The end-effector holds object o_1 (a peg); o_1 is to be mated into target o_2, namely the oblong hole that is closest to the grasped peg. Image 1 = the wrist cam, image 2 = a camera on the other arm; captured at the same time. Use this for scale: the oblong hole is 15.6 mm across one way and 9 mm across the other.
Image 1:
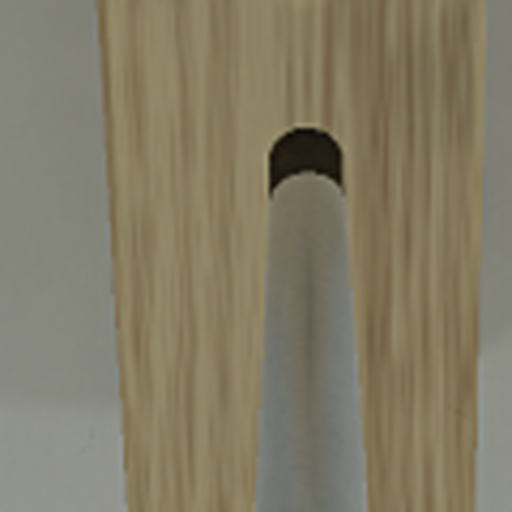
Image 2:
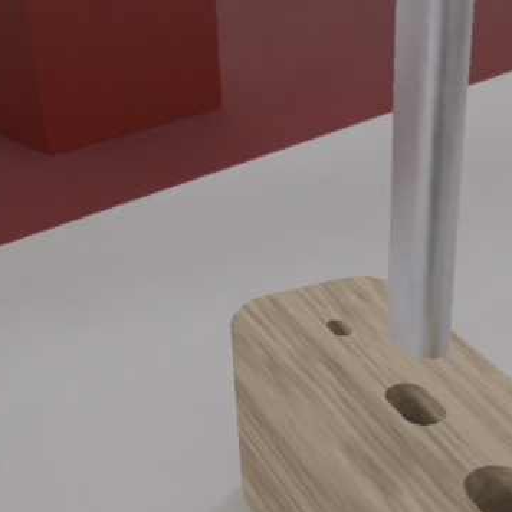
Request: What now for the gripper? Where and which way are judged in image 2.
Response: It's lined up and straight, so push it straight in.
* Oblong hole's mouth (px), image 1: (306, 189)
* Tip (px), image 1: (308, 237)
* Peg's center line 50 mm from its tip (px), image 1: (310, 461)
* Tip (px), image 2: (417, 339)
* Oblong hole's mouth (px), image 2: (415, 403)
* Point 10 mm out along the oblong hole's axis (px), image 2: (417, 361)
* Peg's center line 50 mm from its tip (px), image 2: (430, 78)
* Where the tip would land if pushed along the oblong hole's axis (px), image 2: (414, 403)
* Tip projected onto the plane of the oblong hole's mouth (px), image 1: (307, 189)
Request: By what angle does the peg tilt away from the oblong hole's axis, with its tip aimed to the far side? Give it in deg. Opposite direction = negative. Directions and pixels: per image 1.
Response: 0
